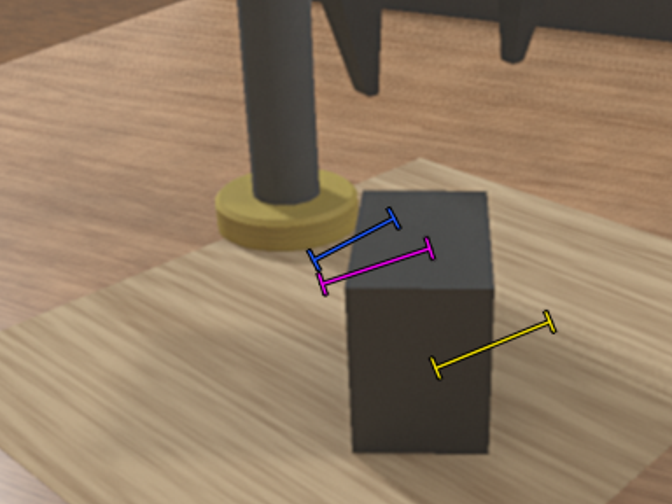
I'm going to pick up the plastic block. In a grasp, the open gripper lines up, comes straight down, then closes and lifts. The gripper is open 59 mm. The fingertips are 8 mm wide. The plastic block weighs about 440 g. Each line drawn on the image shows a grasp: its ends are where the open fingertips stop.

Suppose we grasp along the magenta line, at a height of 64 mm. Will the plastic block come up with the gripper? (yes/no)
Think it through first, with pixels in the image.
Open fingertips: [322, 284] and [429, 248]
Way in: a finger hits the plastic block at [425, 210].
Answer: no
